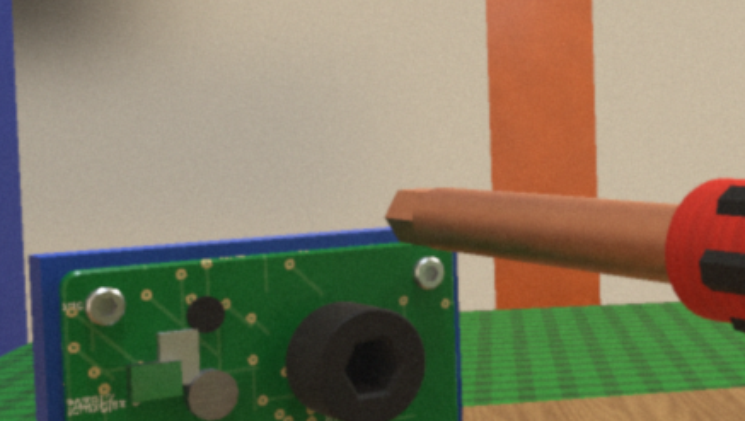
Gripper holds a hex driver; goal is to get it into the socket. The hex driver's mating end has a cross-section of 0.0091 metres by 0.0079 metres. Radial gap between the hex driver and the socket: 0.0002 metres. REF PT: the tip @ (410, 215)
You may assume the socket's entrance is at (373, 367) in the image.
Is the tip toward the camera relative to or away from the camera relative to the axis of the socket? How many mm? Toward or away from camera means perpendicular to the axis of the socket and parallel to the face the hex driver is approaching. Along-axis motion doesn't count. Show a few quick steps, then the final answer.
Tip at (410, 215), socket at (373, 367)
Gap along the axis ≈ 14.3 mm
Pushed straight in, it lands at (367, 211)
Its miss has a component of 37.2 px toward the camera
Scale that way ≈ 5.73 px/mm
Offset = 37.2 / 5.73 = 6.5 mm
Final answer: 6.5 mm toward
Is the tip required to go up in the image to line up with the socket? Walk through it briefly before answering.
Tip at (410, 215), socket at (373, 367)
Gap along the axis ≈ 14.3 mm
Pushed straight in, it lands at (367, 211)
Its miss has a component of 152.7 px up in the image
Scale that way ≈ 6.32 px/mm
Offset = 152.7 / 6.32 = 24.2 mm
Final answer: no
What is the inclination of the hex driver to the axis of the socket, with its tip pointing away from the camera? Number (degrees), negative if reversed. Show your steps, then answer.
If it were straight, the hex driver would be seen about 28° from end-on
It's seen about 26° from end-on
Its back end leans 28 - 26 = 2° toward the camera, so its tip points away from the camera
Final answer: +2
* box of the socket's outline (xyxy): [347, 340, 399, 394]
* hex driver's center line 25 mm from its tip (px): (492, 223)
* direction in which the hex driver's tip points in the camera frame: [-0.62, -0.03, 0.79]
